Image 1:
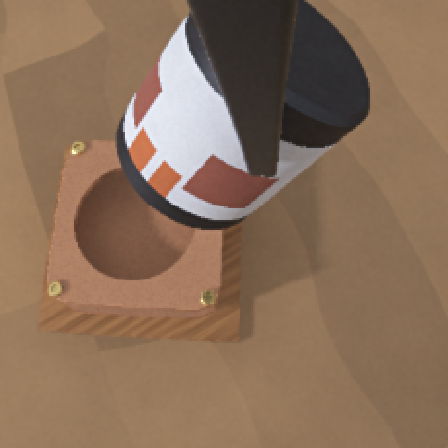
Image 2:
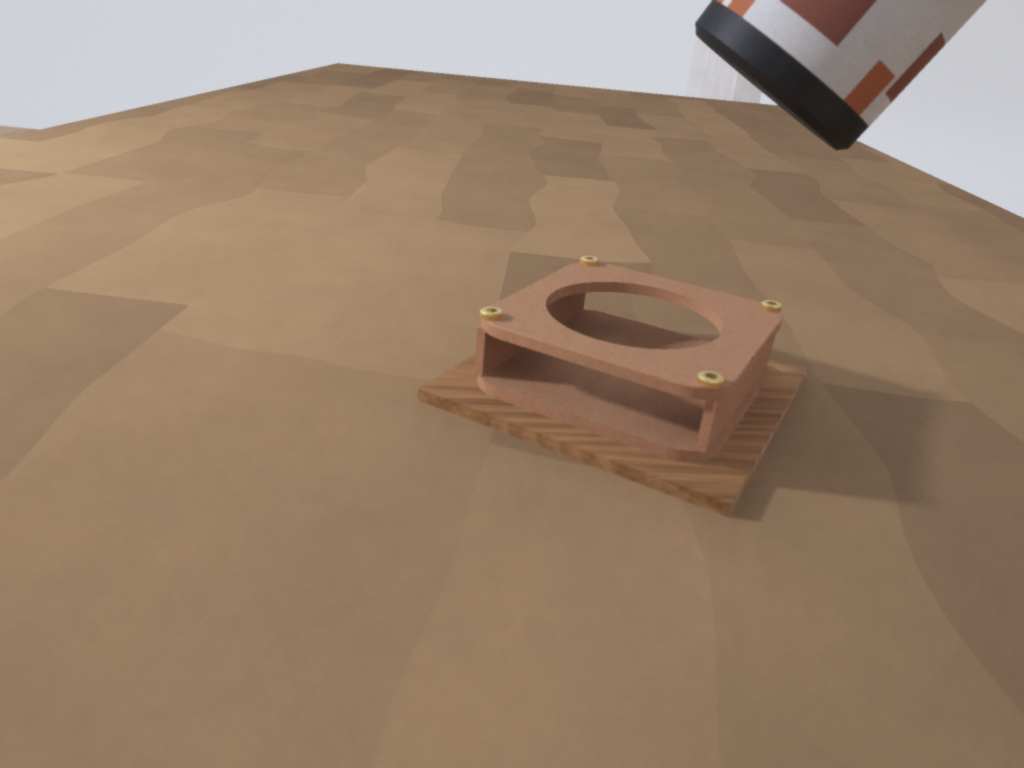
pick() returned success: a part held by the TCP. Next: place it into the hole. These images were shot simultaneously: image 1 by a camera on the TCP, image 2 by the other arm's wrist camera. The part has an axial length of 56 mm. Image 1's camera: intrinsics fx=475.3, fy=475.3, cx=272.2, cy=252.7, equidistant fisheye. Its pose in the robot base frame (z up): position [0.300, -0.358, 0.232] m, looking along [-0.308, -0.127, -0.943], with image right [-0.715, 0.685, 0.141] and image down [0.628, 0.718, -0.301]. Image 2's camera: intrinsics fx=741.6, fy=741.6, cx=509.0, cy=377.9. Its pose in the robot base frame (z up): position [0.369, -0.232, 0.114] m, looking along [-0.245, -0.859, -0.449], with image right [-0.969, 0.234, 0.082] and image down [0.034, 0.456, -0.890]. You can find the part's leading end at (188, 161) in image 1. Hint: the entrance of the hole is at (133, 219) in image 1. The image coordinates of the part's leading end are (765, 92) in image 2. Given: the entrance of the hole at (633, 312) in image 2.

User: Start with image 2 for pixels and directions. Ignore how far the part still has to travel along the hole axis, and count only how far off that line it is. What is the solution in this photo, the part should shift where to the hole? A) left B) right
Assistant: A

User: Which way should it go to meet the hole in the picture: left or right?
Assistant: Left

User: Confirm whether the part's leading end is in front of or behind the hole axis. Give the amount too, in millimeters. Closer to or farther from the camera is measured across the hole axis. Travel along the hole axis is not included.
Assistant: 13.7 mm in front

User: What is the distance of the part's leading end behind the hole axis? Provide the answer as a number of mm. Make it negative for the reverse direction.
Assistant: -13.7

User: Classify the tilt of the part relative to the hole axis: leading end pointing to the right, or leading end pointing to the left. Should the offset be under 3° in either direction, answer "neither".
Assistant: Left
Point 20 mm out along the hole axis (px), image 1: (127, 202)
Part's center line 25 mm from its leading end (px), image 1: (231, 112)
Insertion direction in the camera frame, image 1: [-0.14, 0.30, 0.94]
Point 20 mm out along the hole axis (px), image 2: (643, 252)
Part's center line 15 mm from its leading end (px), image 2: (809, 41)
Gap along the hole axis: 70.8 mm
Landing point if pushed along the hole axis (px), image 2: (710, 341)
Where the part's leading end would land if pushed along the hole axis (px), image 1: (192, 236)

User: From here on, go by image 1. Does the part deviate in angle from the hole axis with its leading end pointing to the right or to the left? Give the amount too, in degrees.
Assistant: 30° left

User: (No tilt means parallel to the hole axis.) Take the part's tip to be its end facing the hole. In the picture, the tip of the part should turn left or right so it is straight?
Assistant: right

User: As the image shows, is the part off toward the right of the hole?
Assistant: Yes
